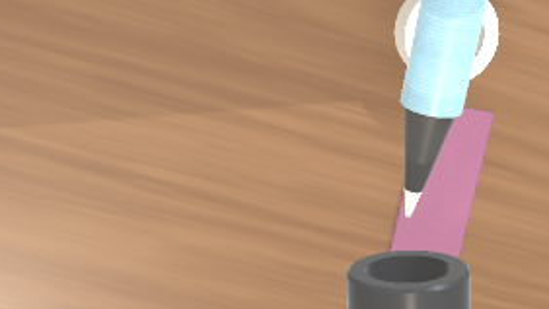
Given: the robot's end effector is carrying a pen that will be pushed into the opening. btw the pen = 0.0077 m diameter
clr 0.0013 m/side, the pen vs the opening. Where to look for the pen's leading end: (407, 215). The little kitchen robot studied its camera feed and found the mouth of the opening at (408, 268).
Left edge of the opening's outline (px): (365, 269)

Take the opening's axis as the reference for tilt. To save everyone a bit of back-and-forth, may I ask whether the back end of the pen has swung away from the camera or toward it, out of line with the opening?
Toward

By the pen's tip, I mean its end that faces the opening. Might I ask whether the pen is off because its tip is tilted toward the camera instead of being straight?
No
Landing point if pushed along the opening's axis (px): (408, 235)
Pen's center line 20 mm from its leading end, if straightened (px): (405, 59)

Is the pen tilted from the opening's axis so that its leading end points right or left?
Left
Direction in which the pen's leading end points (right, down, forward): [-0.17, 0.87, 0.46]
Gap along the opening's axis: 2.6 mm

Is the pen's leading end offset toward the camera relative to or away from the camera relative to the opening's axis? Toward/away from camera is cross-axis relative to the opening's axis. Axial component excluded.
Away

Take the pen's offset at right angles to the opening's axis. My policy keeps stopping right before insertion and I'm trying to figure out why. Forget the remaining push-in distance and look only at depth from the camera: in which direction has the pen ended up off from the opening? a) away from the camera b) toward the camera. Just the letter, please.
a
